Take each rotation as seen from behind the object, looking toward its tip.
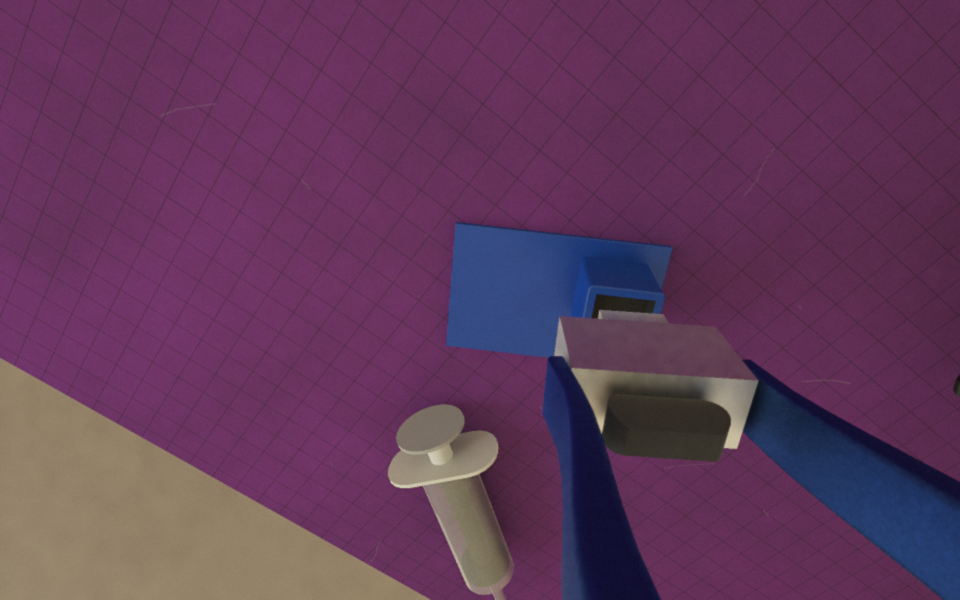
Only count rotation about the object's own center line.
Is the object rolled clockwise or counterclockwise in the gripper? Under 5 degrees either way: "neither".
neither
